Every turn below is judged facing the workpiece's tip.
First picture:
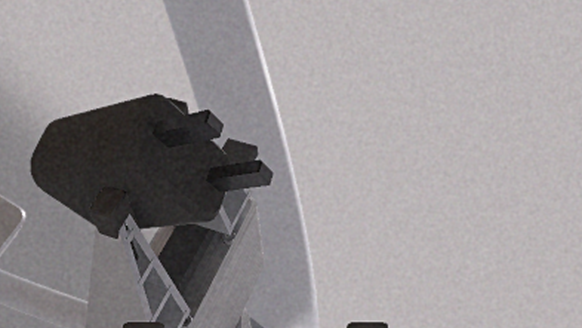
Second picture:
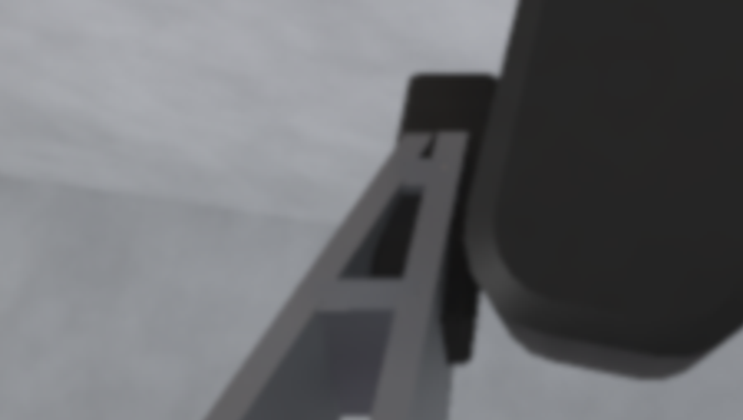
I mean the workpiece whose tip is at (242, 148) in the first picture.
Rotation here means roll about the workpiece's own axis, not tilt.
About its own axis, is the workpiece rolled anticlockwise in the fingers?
Yes
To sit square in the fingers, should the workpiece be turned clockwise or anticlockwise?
Clockwise
